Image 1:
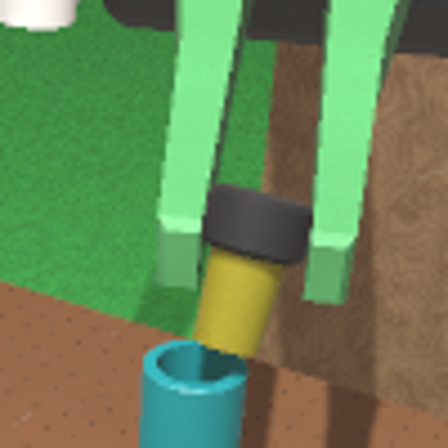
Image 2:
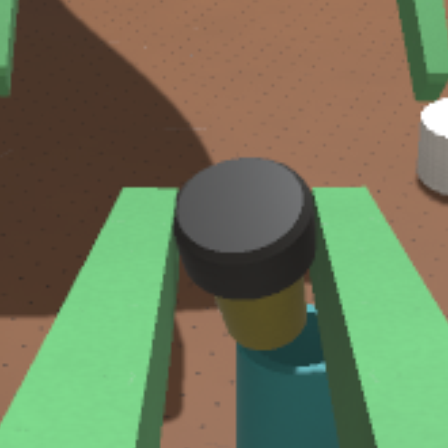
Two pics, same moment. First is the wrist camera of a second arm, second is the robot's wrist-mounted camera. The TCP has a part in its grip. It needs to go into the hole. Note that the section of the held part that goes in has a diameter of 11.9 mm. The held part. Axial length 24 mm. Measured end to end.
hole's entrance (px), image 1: (195, 363)
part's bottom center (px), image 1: (225, 346)
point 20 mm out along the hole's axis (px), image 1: (204, 247)
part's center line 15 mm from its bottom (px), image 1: (250, 252)
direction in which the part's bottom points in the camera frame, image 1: [-0.24, 0.92, 0.32]
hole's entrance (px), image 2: (299, 337)
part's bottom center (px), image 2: (266, 316)
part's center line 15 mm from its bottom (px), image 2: (250, 249)
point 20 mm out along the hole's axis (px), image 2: (304, 213)
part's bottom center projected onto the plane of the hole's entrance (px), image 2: (265, 338)
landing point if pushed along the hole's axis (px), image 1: (223, 367)
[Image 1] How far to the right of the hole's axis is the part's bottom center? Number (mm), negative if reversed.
4.5
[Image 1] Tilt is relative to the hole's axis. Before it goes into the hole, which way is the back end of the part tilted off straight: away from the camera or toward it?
The back end is tilted 18° away from the camera.
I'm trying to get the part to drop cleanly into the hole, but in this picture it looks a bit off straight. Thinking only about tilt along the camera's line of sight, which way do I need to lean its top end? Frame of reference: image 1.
Toward the camera
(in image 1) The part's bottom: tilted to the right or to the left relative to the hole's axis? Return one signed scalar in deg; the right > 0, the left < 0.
-10
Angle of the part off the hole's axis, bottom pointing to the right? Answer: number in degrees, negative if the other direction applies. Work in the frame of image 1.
-10
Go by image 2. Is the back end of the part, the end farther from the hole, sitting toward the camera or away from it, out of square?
Toward the camera
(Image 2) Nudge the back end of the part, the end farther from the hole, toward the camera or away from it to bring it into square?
Away from it
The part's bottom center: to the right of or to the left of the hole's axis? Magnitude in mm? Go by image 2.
4.5 mm left
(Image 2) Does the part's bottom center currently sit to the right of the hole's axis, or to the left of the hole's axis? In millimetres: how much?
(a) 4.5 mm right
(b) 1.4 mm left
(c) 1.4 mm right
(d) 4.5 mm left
d
